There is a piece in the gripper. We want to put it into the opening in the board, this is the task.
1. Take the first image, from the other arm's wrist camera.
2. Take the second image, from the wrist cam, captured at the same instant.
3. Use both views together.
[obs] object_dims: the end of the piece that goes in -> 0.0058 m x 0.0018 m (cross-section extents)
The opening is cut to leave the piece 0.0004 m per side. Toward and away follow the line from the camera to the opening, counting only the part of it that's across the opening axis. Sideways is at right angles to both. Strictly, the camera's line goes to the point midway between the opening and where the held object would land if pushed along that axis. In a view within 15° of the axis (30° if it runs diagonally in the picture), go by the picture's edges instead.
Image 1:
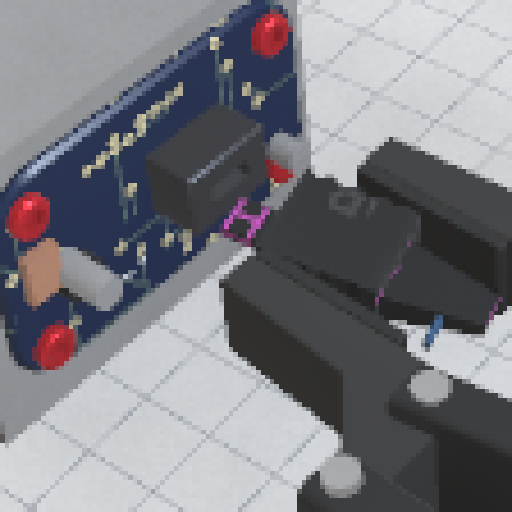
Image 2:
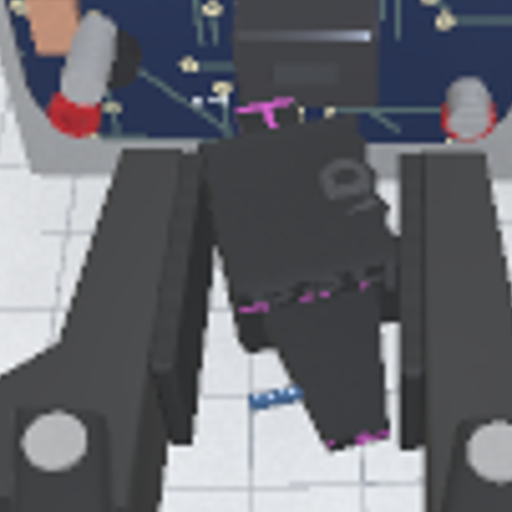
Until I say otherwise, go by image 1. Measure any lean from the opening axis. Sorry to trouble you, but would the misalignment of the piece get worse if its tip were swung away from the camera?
No

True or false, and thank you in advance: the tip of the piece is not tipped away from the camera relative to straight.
True

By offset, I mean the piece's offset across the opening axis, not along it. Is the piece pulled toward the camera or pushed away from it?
pulled

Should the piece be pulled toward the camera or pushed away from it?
pushed

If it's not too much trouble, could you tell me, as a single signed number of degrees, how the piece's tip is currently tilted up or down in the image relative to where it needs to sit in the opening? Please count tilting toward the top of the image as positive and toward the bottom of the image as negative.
-9.1°

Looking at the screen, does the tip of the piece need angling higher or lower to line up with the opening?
Higher

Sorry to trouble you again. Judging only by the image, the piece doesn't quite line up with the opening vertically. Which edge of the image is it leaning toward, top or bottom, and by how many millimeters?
Bottom, 3.6 mm

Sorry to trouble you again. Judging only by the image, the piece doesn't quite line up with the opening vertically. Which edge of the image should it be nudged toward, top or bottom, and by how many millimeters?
Top, 3.6 mm
